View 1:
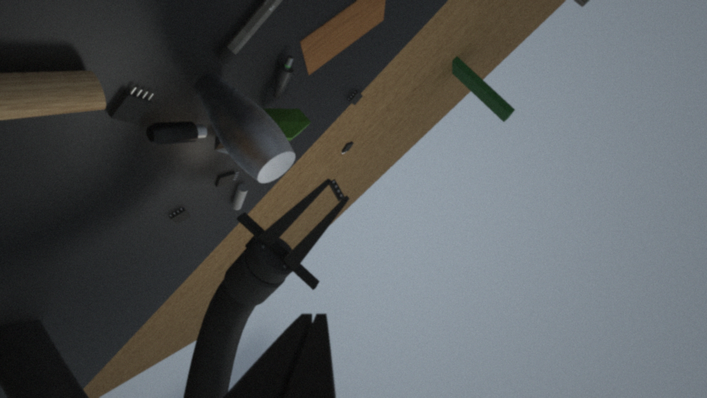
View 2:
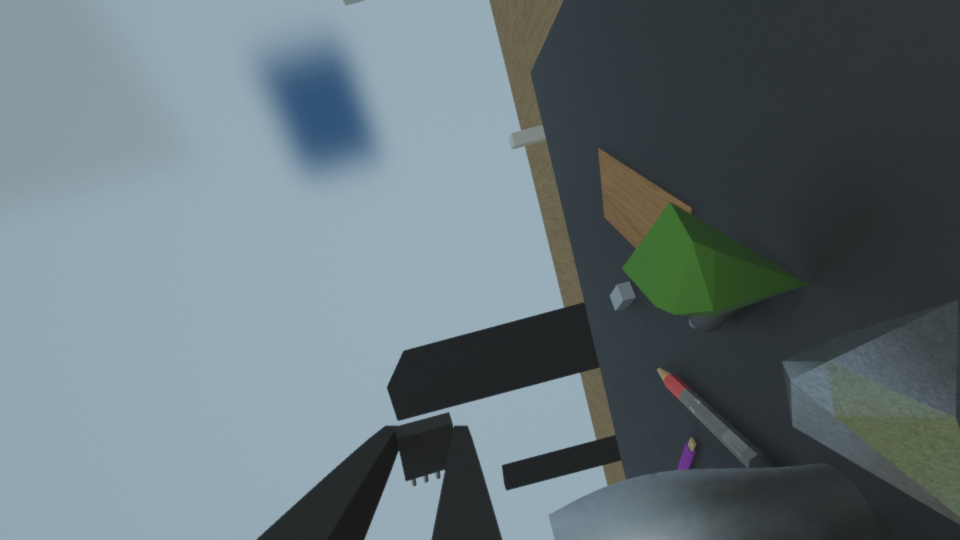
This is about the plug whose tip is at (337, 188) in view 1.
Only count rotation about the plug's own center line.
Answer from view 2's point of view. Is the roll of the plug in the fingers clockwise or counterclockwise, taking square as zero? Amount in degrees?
17 deg counterclockwise

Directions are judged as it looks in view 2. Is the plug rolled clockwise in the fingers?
No
